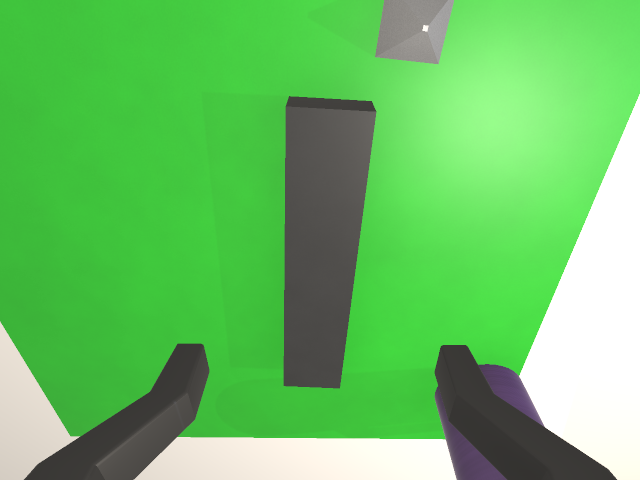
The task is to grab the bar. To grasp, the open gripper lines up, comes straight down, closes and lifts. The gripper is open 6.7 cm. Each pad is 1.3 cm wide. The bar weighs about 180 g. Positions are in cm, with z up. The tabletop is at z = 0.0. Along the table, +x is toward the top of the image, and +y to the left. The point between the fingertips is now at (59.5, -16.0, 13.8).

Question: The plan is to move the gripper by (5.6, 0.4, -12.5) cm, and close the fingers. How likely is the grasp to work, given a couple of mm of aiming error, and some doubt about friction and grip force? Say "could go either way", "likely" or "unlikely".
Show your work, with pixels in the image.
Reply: Open fingertips: (246, 74) and (385, 74)
Their height above the table: 1.3 cm
Way in: clear.
Between the pads: nothing. They close 0.6 cm to the side of it.
Answer: unlikely

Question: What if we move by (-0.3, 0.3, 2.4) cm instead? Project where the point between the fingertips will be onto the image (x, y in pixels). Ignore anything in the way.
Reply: (309, 446)

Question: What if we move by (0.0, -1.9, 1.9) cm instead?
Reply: (396, 419)

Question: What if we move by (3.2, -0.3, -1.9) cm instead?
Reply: (332, 231)

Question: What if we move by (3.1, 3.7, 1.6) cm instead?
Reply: (147, 320)
